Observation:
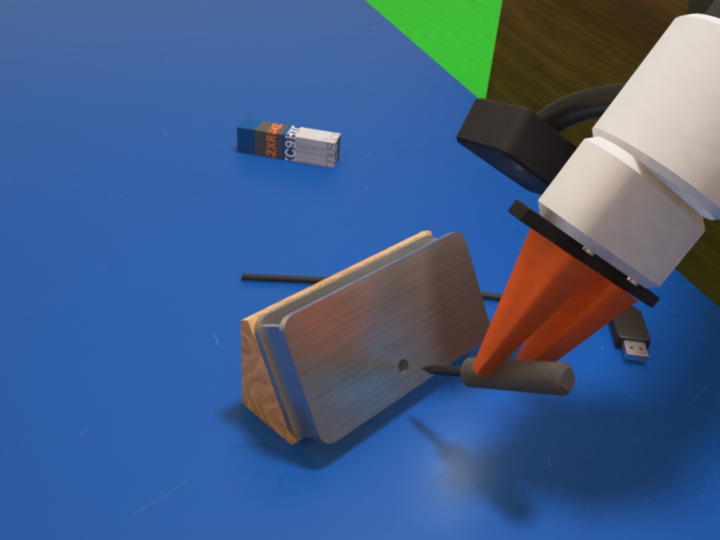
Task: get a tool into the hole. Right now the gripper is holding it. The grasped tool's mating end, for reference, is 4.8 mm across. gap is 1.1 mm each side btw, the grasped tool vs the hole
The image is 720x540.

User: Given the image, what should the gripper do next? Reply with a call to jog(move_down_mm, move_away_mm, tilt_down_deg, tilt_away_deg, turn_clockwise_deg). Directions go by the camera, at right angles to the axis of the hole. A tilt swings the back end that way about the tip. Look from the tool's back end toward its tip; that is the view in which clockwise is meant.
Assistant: jog(-0.5, -2.7, 0, -1, 0)
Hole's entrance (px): (403, 366)
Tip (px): (421, 368)
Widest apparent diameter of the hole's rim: 14 px
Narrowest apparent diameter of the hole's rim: 10 px
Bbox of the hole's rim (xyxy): [398, 359, 408, 373]
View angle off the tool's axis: 46°
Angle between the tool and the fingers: 56°
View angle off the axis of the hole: 44°
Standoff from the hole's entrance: 10 mm
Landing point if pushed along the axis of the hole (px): (407, 367)
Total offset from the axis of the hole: 3 mm
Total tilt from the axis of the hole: 1°
